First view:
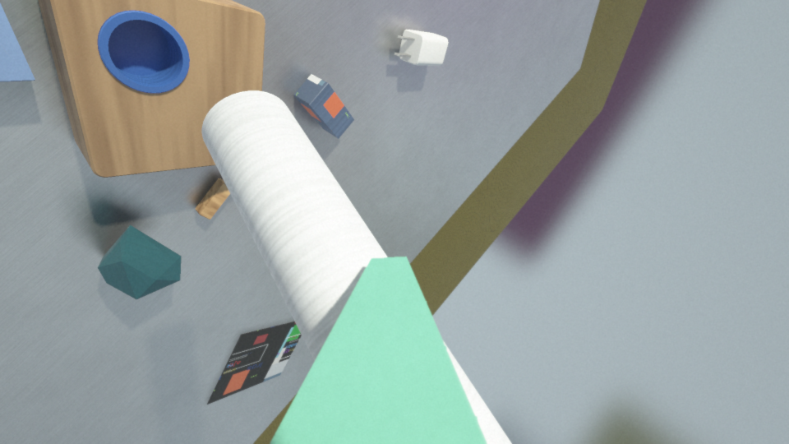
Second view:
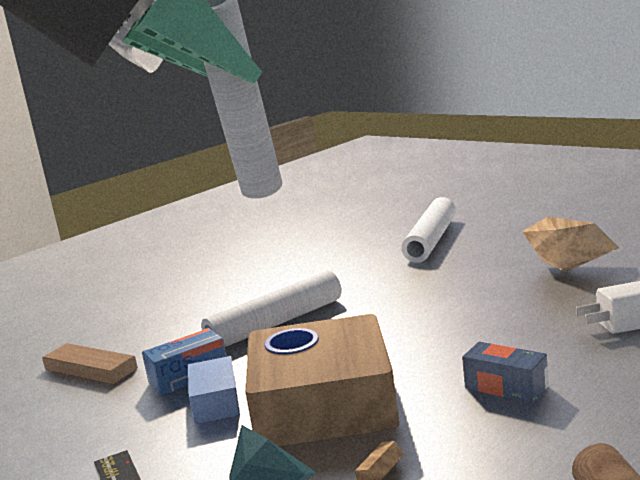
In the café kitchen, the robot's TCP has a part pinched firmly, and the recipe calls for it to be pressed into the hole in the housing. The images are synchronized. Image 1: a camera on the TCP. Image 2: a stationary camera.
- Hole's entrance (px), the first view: (148, 55)
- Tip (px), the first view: (249, 128)
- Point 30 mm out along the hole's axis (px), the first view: (175, 77)
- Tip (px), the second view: (261, 186)
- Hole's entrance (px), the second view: (291, 339)
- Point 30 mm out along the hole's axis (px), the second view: (283, 292)
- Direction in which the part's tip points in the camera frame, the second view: [0.18, 0.79, 0.59]
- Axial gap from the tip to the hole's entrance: 92.7 mm
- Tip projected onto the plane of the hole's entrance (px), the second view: (286, 336)
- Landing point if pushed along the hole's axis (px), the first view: (138, 40)

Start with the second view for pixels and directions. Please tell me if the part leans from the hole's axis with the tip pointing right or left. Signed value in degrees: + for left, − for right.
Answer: -5

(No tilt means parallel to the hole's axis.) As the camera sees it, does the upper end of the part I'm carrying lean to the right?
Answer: No

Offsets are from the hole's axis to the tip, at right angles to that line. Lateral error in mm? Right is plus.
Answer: -2.7 mm

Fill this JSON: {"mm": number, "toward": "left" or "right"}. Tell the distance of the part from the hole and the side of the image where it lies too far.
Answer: {"mm": 2.7, "toward": "left"}

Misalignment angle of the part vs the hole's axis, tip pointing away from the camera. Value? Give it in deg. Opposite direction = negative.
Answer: 18

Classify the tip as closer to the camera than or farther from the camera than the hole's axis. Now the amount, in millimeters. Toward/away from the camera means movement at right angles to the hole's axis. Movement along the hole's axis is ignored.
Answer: Farther, 5.3 mm

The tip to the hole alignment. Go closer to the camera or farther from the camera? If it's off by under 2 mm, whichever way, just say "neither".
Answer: Closer

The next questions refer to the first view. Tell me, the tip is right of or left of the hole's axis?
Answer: Left

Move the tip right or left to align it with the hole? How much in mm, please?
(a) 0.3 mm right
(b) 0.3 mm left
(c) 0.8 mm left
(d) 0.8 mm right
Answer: d
